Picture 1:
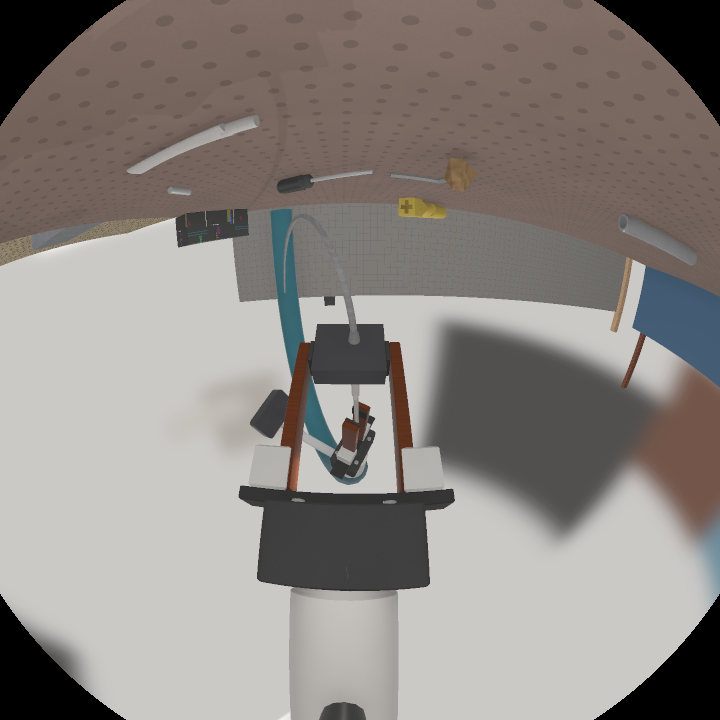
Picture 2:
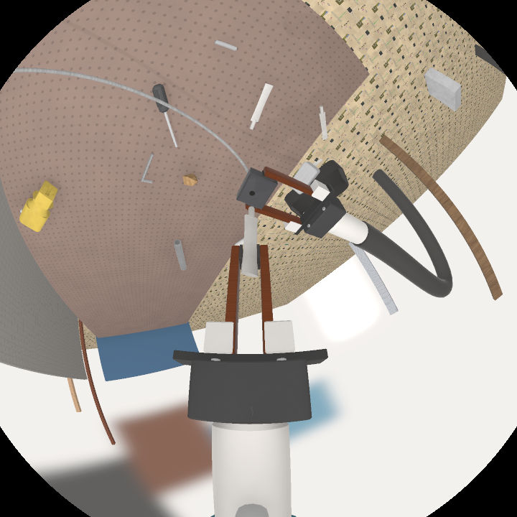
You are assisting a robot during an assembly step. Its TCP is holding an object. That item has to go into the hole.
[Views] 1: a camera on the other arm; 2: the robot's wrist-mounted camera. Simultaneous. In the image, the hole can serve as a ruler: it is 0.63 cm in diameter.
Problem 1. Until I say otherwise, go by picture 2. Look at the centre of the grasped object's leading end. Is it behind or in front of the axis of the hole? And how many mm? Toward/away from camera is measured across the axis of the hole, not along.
0 mm
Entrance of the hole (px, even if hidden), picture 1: (354, 356)
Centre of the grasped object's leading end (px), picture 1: (355, 382)
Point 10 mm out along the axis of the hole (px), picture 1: (354, 366)
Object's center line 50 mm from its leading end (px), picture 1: (356, 412)
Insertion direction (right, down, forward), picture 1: [0.00, -0.59, -0.81]
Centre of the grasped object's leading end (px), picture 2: (251, 208)
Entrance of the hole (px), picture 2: (252, 193)
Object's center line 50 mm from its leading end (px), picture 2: (250, 244)
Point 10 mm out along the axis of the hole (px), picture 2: (251, 198)
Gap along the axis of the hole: 30 mm
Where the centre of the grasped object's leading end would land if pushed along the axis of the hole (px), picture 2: (252, 193)
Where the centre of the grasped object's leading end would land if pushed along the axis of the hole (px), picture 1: (354, 357)
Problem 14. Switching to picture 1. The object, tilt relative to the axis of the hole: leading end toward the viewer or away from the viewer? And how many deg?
0°
